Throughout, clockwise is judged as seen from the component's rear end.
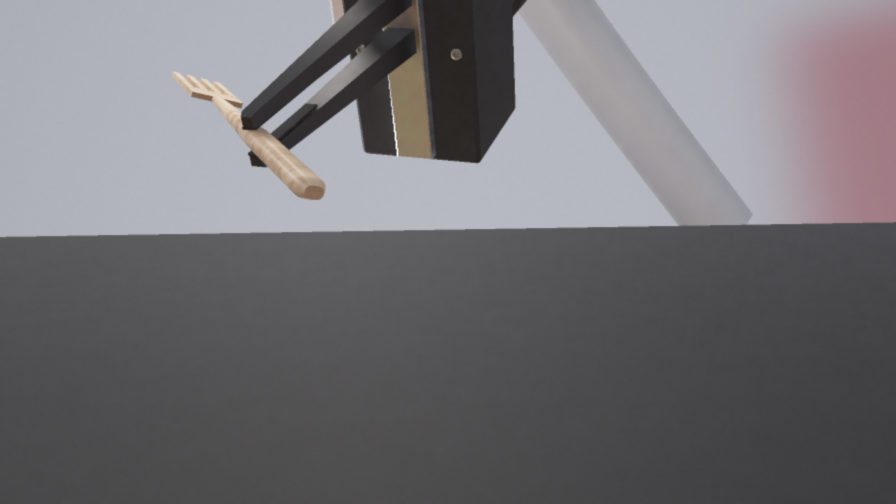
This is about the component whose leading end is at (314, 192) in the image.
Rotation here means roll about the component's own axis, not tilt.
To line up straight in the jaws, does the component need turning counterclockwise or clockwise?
Clockwise
